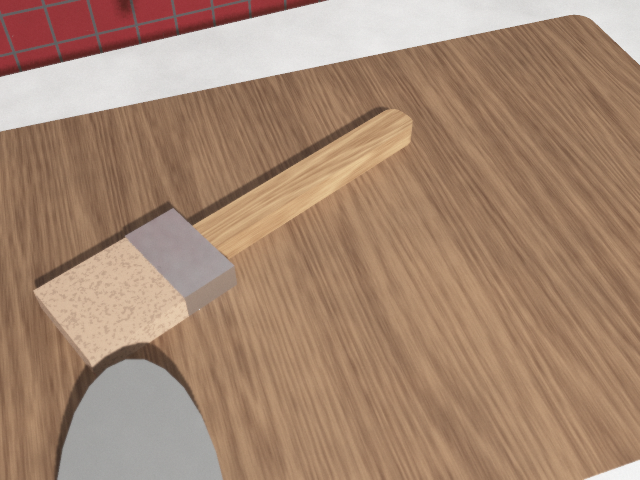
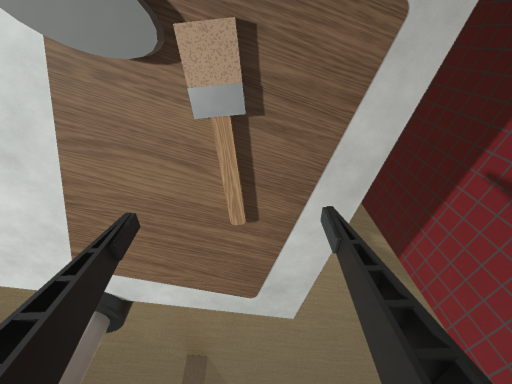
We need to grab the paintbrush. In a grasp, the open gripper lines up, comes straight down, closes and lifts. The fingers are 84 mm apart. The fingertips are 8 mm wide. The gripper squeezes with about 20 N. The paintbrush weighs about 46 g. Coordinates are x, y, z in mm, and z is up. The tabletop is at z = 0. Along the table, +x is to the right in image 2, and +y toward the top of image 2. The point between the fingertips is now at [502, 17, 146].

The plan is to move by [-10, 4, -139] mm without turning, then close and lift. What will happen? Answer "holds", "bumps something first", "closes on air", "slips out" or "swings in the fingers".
holds

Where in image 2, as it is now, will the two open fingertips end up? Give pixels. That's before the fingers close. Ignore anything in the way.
[183, 121] and [273, 118]

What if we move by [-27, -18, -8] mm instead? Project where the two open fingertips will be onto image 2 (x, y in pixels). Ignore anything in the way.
[101, 236] and [260, 231]

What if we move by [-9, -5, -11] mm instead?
[131, 213] and [296, 208]

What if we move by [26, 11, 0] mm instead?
[192, 199] and [383, 193]

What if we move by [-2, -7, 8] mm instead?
[130, 243] and [318, 237]

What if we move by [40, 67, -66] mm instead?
[227, 43] and [382, 39]

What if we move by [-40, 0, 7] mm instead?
[39, 230] and [233, 224]

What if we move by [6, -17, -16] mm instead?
[169, 225] and [320, 220]
